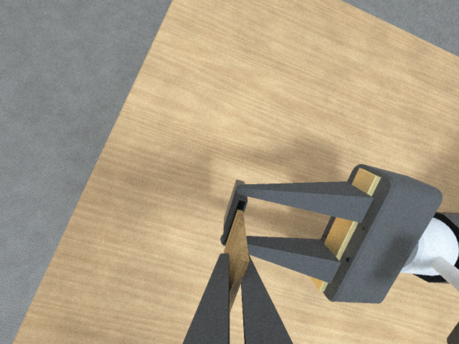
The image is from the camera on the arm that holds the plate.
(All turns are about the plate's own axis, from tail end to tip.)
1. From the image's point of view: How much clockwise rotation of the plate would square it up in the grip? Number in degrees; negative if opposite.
-18
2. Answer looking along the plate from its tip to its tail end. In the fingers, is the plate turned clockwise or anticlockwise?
anticlockwise
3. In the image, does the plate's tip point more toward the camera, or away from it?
away
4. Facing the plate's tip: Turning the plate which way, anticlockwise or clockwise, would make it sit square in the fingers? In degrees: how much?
clockwise, 18°
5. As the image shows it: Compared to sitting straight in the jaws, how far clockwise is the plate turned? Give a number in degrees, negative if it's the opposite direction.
18
